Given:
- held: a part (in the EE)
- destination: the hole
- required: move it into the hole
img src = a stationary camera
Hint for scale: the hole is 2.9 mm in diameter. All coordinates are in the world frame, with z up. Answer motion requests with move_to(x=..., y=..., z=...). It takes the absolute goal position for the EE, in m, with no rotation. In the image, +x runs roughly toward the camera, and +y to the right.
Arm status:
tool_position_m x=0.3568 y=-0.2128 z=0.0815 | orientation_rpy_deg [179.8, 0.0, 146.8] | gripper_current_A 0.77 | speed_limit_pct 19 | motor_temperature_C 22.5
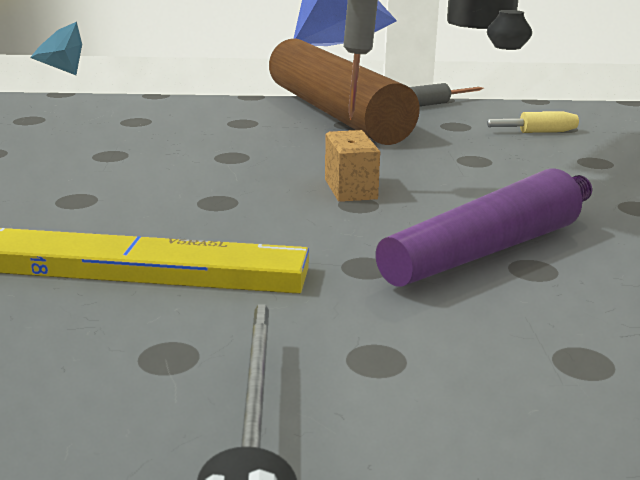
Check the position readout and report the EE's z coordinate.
0.0815 m
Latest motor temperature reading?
22.5 C
